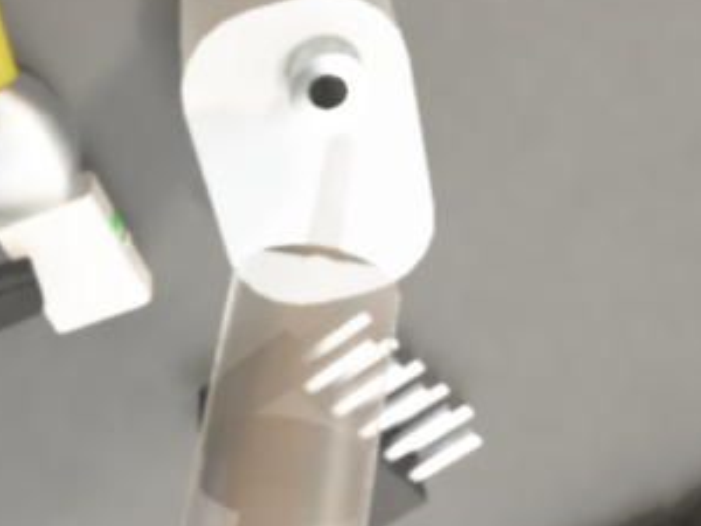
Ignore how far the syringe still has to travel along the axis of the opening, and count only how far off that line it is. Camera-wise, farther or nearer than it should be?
Farther
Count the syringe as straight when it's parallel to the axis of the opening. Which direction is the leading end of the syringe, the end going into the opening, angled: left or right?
right
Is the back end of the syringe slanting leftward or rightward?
It slants leftward.
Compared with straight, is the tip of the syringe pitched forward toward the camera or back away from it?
The tip is pitched forward toward the camera.
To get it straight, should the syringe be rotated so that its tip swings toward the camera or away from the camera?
Away from the camera
